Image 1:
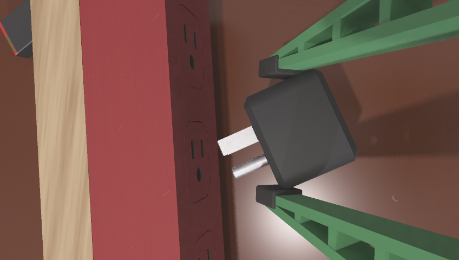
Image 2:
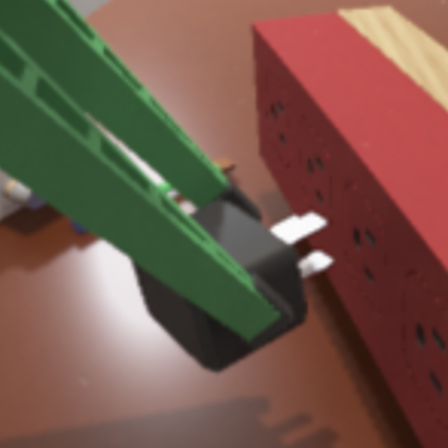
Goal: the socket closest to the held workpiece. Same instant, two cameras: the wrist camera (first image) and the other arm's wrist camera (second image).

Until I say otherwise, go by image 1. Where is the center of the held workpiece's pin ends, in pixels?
(227, 160)

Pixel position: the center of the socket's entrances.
(198, 160)

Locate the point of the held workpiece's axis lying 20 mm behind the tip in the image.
(272, 140)

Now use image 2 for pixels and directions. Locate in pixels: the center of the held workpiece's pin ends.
(312, 232)

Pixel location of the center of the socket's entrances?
(363, 247)

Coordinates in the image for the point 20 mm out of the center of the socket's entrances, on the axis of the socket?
(295, 259)

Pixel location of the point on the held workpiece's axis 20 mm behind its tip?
(252, 264)

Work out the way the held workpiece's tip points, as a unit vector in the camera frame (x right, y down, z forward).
[0.80, -0.47, 0.37]

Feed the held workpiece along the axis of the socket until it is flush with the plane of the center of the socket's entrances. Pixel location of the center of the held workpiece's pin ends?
(363, 223)

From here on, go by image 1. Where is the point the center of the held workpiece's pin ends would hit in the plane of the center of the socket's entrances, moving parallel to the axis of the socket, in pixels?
(192, 161)

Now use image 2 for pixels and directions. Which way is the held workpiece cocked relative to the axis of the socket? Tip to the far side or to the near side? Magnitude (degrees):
13.6° to the far side

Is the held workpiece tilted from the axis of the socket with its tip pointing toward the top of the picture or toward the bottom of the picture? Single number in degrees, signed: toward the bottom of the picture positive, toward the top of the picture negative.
-16.7

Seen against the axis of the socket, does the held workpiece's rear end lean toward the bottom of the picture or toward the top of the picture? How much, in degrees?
16.7° down

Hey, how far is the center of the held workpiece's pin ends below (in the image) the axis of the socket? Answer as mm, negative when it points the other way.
-6.6

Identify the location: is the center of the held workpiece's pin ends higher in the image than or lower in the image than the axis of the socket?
higher

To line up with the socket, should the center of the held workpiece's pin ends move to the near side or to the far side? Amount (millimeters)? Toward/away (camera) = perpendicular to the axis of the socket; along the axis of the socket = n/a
4.3 mm to the far side

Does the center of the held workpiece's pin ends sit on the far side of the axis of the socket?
no

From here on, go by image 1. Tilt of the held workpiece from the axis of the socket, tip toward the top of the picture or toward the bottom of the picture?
down

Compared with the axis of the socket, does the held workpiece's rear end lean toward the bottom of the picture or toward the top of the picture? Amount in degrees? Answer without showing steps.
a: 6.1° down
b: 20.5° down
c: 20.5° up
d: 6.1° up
c
